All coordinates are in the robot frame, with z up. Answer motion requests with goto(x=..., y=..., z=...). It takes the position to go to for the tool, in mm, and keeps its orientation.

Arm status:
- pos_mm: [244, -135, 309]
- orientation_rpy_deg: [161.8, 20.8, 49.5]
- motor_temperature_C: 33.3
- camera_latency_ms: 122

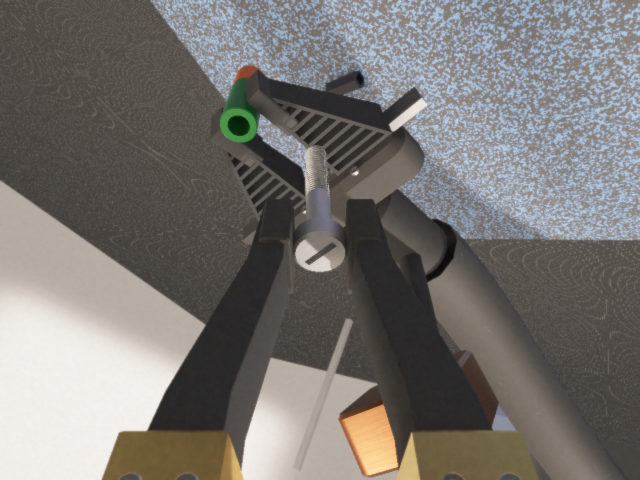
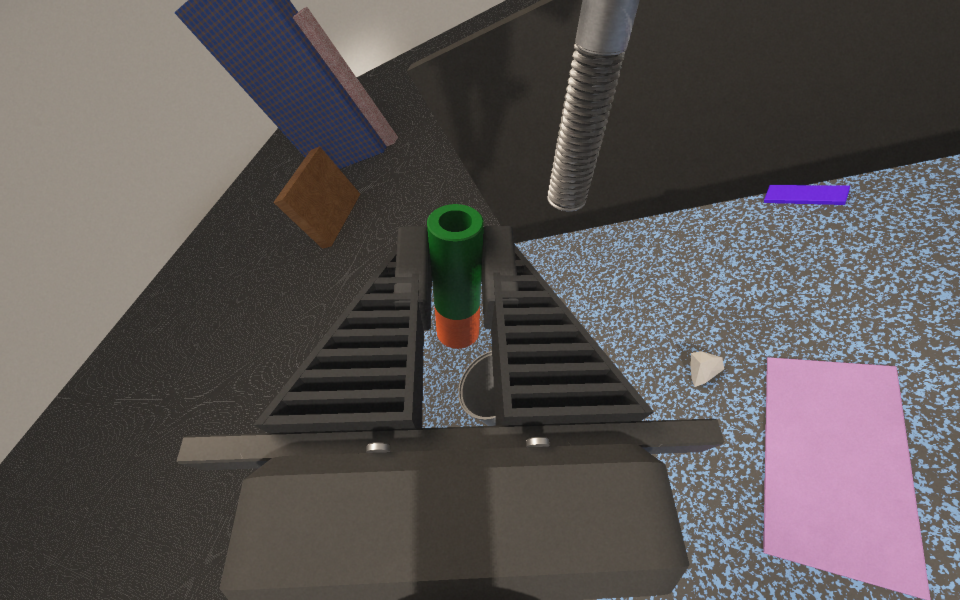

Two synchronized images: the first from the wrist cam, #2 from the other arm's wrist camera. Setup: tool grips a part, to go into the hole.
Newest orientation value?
[161.8, 20.8, 49.5]
